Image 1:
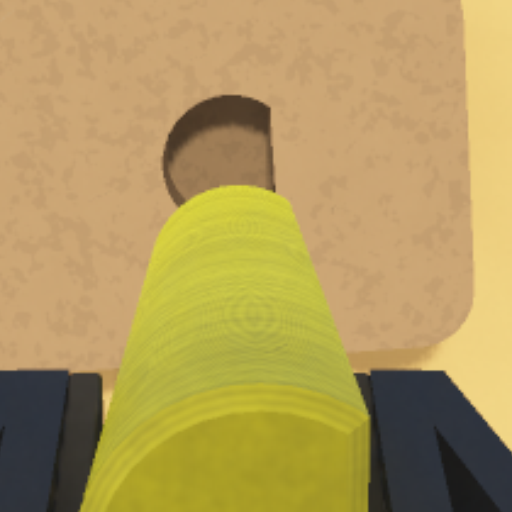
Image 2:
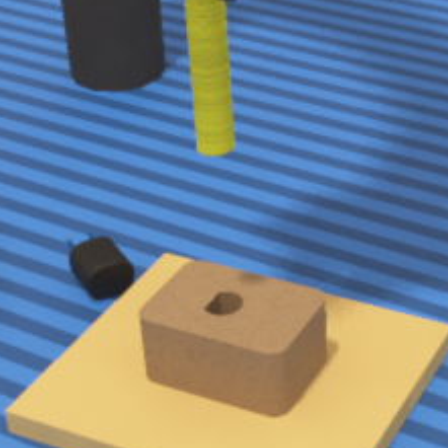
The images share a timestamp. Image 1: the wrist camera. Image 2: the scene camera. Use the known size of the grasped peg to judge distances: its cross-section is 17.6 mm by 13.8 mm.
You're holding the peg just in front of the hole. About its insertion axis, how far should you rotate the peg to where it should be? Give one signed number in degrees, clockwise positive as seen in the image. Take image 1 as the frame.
-4°

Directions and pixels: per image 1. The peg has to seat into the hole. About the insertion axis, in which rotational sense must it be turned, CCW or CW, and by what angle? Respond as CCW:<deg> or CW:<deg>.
CCW:4

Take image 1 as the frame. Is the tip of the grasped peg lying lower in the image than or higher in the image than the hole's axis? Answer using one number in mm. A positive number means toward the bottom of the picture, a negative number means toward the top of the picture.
4.0

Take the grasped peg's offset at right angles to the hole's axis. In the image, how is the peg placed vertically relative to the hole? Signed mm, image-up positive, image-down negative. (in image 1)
-4.0 mm
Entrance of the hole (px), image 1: (230, 164)
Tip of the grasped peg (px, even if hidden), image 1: (238, 272)
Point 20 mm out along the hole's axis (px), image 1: (231, 176)
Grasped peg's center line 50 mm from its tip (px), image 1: (245, 367)
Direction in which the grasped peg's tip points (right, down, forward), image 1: [0.00, -0.22, 0.98]
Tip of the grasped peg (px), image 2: (215, 148)
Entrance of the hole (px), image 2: (222, 303)
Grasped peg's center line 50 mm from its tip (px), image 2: (207, 46)
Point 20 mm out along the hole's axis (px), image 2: (220, 269)
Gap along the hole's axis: 83.6 mm
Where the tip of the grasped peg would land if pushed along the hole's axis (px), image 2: (227, 298)
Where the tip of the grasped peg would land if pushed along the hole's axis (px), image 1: (232, 192)

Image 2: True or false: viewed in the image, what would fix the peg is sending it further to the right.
False

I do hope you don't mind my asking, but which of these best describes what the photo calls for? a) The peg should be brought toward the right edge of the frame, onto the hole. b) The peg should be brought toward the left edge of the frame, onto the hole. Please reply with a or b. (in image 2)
b
